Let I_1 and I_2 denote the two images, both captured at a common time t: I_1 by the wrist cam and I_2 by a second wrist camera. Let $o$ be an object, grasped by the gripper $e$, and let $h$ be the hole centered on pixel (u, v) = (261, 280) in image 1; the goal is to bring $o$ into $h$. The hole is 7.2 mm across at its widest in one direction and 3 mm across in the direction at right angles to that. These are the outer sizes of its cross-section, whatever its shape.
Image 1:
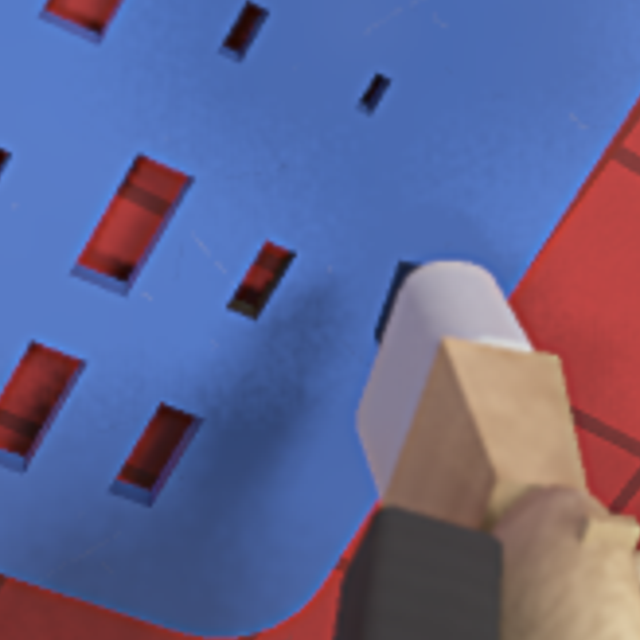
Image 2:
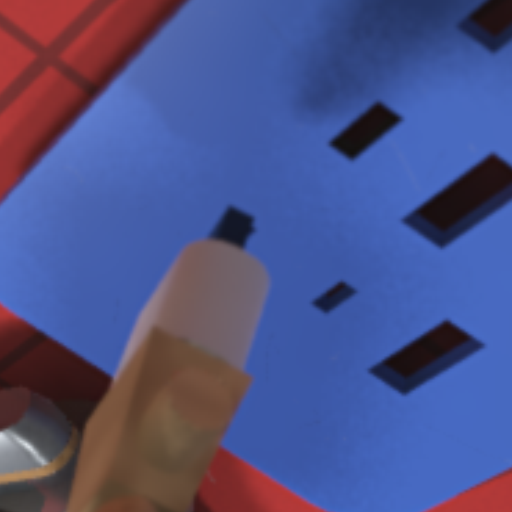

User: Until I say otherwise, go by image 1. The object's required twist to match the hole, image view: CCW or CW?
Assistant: CW
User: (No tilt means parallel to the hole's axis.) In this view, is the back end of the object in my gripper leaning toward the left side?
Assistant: No
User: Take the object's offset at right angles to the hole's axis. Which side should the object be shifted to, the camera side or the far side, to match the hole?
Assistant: The far side, 2.4 mm.
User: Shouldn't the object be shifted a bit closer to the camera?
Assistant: No
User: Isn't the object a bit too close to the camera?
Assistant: Yes
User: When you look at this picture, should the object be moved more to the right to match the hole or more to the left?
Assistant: left
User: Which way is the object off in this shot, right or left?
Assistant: It's off to the right.
